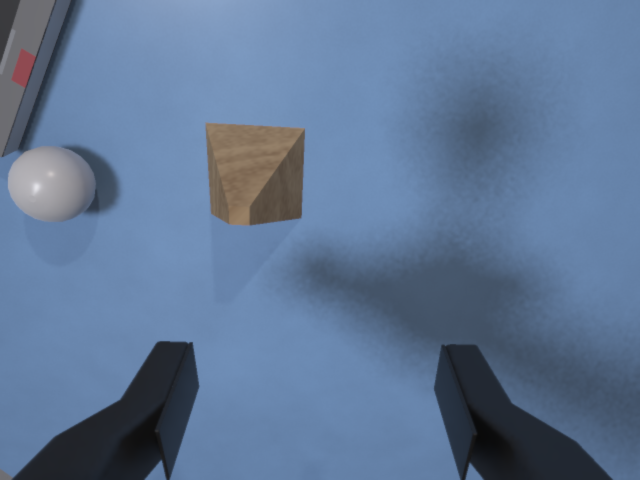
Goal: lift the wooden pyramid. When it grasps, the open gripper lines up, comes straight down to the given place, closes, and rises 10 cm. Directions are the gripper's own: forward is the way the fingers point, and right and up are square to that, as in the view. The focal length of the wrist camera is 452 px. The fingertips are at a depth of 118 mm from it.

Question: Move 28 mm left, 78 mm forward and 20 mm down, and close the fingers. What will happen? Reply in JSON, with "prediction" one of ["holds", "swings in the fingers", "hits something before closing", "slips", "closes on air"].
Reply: {"prediction": "closes on air"}

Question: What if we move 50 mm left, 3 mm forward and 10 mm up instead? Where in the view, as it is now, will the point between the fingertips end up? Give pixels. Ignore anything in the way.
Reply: (121, 326)

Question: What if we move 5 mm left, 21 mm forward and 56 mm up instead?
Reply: (298, 132)

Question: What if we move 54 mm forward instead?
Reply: (318, 261)

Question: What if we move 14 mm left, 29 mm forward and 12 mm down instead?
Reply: (273, 331)
